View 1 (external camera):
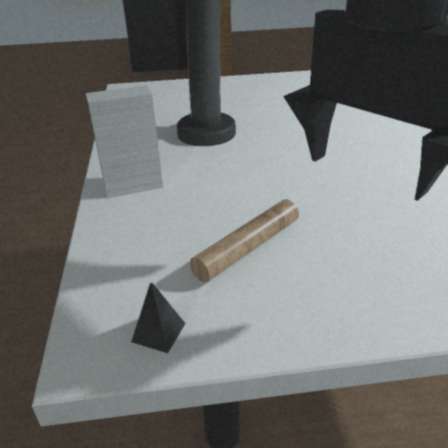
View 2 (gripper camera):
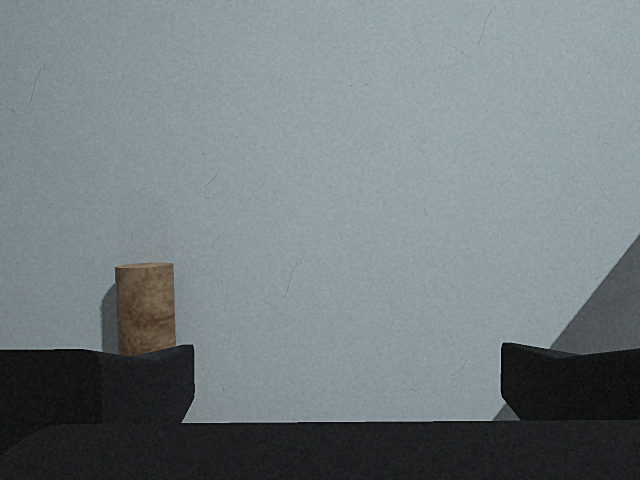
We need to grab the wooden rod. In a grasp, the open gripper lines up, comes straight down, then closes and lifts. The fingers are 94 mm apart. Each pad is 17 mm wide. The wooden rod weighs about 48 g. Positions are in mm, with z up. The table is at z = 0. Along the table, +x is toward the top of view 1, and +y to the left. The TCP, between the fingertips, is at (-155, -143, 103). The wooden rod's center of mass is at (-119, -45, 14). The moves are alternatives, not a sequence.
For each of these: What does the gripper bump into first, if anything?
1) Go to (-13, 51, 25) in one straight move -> The tall block
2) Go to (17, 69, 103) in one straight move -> The tall block
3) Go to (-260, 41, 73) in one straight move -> Nothing
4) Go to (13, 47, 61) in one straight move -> The tall block
